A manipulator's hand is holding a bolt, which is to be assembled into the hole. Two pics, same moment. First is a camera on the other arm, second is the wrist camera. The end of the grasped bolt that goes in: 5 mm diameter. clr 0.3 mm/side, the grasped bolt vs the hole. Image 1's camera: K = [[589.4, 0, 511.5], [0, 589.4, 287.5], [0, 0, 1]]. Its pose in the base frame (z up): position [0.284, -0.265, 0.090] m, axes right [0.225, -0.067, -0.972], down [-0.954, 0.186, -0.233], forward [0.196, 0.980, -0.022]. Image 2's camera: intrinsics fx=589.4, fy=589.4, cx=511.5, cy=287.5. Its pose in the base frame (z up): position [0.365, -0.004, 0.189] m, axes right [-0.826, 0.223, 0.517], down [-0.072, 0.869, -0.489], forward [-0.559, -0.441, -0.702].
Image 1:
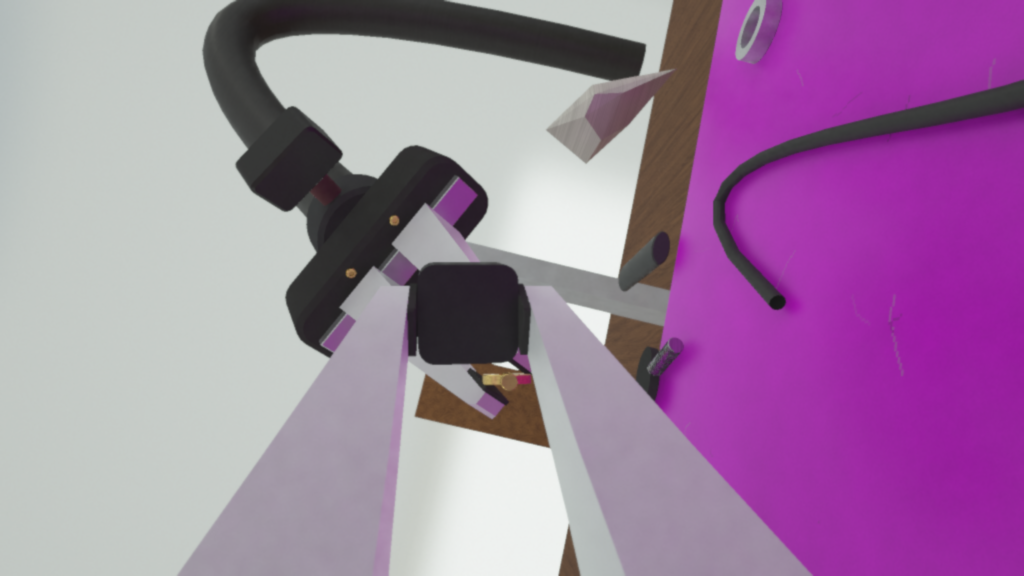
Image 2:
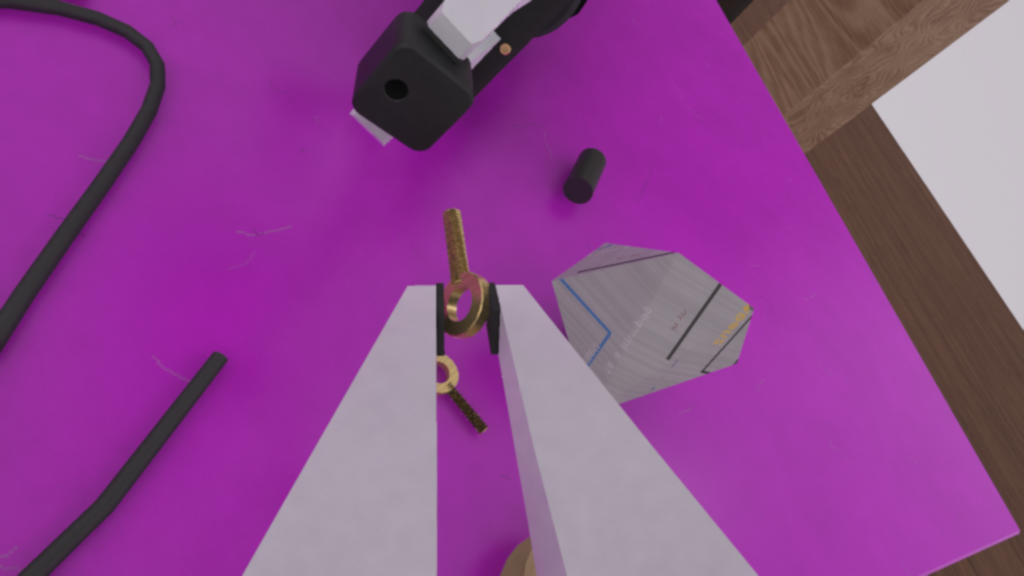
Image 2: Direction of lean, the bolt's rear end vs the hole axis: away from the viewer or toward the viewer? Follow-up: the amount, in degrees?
Away, 12°
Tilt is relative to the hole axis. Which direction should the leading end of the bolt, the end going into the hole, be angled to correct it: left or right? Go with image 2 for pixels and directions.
right
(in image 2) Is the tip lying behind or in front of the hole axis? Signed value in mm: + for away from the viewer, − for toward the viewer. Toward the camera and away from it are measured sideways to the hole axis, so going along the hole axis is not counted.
28.2
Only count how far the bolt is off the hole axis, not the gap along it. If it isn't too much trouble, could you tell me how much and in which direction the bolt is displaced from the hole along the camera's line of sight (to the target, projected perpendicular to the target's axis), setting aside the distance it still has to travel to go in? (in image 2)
28.2 mm away from the camera
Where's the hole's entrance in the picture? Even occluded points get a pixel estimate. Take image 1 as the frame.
[464, 287]
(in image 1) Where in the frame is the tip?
[509, 382]
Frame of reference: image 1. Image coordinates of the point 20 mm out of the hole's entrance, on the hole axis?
[459, 281]
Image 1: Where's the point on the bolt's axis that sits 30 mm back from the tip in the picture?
[506, 378]
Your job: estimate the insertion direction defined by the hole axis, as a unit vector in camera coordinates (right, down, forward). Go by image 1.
[0.14, 0.08, -0.99]
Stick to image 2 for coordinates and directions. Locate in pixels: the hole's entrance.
[396, 90]
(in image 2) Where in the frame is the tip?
[451, 213]
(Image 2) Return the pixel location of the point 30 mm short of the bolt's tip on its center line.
[464, 313]
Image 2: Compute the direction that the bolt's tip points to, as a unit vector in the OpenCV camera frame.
[-0.15, -0.87, 0.47]
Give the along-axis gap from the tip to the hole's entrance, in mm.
11.9 mm
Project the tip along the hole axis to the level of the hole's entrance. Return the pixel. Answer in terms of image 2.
[450, 185]
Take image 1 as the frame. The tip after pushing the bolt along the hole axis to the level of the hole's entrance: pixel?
[515, 392]
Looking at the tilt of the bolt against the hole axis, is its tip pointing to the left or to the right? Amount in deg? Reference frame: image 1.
Left, 6°
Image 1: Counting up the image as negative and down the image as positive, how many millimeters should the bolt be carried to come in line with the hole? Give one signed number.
-28.5 mm
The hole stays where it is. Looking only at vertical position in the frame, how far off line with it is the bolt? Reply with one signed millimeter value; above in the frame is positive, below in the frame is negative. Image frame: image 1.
-28.5 mm
